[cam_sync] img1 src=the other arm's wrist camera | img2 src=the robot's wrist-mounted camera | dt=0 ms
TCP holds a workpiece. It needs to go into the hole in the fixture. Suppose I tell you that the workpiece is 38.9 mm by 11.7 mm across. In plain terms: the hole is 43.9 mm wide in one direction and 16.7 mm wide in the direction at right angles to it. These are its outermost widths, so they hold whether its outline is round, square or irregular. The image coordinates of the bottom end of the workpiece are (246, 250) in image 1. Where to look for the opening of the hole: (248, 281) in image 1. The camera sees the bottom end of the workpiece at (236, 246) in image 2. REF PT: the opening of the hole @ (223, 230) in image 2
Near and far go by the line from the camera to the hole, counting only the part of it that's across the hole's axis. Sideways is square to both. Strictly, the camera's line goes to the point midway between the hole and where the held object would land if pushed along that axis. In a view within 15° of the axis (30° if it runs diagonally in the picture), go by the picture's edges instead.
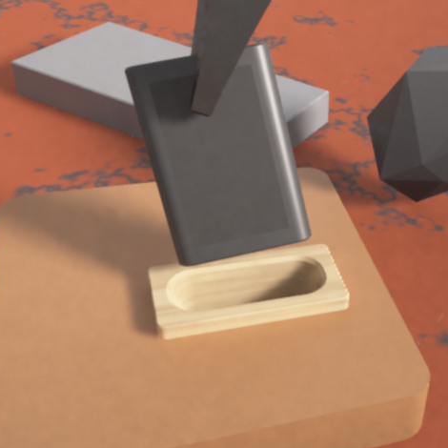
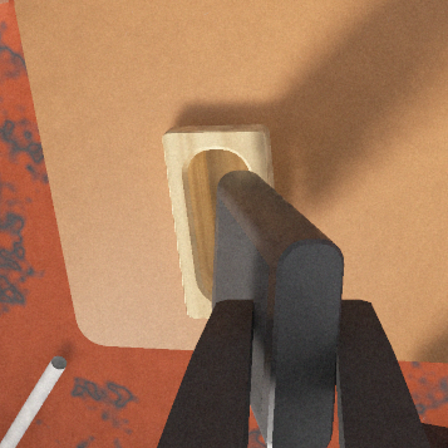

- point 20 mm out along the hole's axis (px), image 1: (246, 226)
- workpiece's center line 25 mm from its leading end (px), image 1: (225, 166)
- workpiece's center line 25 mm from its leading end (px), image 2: (261, 284)
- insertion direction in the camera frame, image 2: [0.18, -0.28, 0.94]
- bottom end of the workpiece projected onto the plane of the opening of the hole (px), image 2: (244, 233)
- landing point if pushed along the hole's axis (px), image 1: (247, 269)

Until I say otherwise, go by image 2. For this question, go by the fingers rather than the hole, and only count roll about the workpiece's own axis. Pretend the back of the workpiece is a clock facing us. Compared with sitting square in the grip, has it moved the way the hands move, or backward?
It has moved the way the hands move, 3°.

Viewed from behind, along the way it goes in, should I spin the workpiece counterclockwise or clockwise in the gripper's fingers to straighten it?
counterclockwise

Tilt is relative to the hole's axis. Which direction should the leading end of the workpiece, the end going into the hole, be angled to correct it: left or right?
right

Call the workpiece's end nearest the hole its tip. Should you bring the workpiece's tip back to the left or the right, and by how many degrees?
The right, 19°

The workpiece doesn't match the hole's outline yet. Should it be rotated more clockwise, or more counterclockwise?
It should be rotated more counterclockwise.

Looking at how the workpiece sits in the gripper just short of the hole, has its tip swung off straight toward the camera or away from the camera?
Its tip has swung 22° away from the camera.

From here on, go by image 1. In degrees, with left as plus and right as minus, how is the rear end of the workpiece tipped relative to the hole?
+12°

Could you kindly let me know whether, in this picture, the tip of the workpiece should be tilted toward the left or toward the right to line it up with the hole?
The tip should be tilted toward the left.
